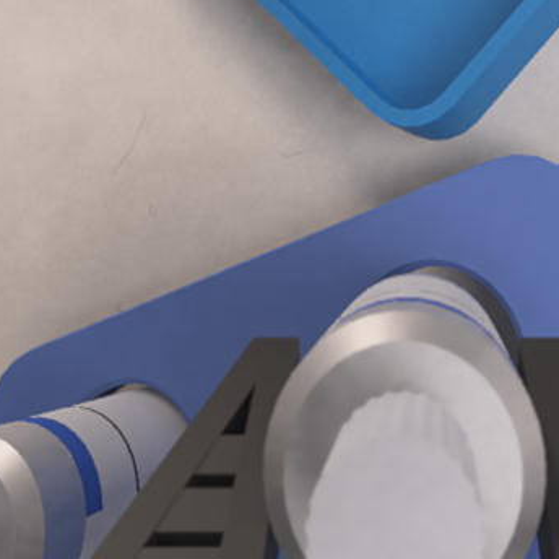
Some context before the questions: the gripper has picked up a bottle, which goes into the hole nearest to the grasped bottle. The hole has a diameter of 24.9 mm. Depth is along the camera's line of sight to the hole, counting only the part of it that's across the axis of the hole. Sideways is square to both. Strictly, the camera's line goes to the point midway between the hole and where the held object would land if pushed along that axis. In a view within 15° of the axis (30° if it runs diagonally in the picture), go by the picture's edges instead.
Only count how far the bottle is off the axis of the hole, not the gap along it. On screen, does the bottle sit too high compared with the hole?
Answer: Yes
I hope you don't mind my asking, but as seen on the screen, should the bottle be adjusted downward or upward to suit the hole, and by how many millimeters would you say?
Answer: Downward, 0.7 mm
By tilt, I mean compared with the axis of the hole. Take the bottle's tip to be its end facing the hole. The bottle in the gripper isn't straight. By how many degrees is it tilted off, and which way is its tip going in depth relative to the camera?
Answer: 13°, tip away from the camera
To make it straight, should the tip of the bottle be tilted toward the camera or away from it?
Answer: The tip should be tilted 13° toward the camera.
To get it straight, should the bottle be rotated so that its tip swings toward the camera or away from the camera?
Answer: Toward the camera
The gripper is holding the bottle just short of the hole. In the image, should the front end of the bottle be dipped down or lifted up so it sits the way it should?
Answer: down
